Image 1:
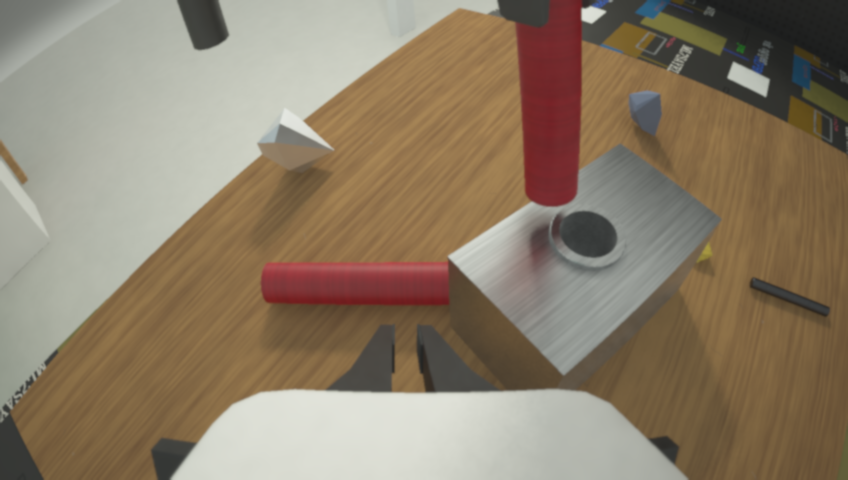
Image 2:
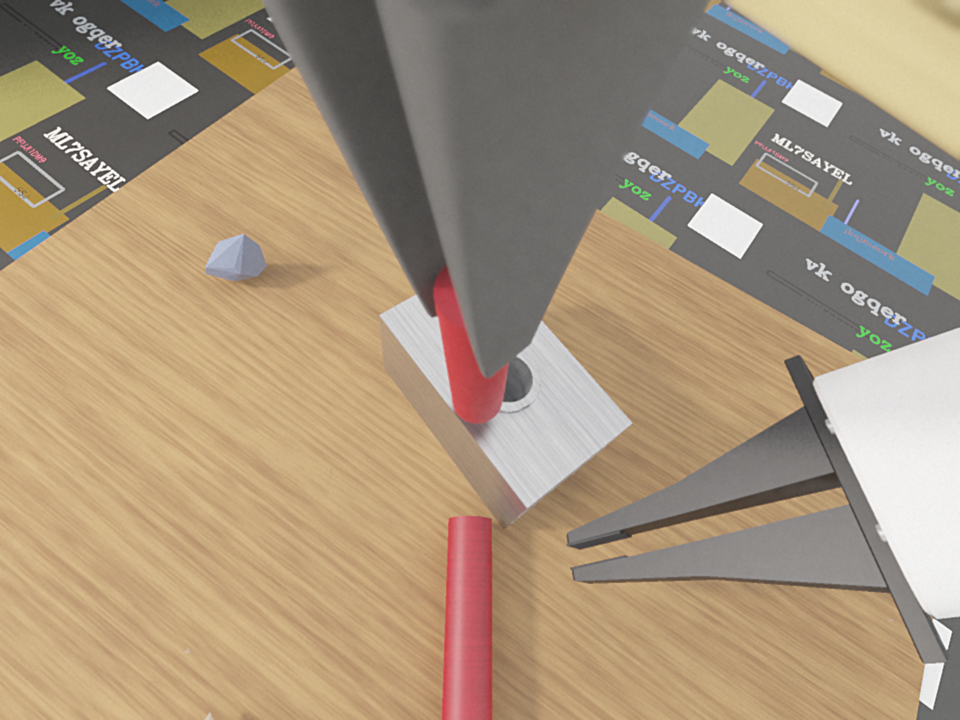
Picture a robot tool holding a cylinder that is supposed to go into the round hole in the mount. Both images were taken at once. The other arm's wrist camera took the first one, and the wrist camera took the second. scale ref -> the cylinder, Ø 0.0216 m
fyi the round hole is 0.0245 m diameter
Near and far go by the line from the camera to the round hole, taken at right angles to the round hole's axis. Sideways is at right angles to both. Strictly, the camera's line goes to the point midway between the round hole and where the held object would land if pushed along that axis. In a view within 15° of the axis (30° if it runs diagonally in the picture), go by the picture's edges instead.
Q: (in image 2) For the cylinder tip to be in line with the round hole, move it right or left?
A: right

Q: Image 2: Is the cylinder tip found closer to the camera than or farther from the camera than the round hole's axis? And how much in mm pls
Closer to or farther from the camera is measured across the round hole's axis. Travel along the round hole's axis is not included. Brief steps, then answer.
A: Image 2: lower end at (477, 398), round hole at (506, 377)
Image 1: lower end at (551, 189), round hole at (588, 233)
Let g be the gap along the axis, d the offset away from image 2's camera, and s the offset to the right in image 2
s ≈ -8.9 mm
In image 2 it looks -12.9 mm out along the axis: 0.44 g + 0.9 d + 0.04 s = -12.9
In image 1 it looks 12.0 mm out along the axis: 0.66 g + 0.07 d - 0.75 s = 12.0
Solving: g = 10.1 mm, d = -18.9 mm
Answer: closer, 18.9 mm

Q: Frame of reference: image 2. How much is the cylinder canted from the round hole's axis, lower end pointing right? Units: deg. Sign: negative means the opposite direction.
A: 5

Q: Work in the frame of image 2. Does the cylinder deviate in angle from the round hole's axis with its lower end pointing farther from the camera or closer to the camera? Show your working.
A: If it were straight, the cylinder would be seen about 23° from end-on
It's seen about 16° from end-on
Its top leans 23 - 16 = 7° closer to the camera, so its lower end points farther from the camera
Answer: farther
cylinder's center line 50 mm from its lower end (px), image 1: (550, 76)
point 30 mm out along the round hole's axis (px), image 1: (605, 180)
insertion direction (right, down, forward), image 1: [0.06, 0.62, 0.78]
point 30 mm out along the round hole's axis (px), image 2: (519, 347)
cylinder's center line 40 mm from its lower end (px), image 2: (477, 367)
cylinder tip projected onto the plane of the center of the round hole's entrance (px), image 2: (474, 407)
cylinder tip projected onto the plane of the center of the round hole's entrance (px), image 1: (547, 206)
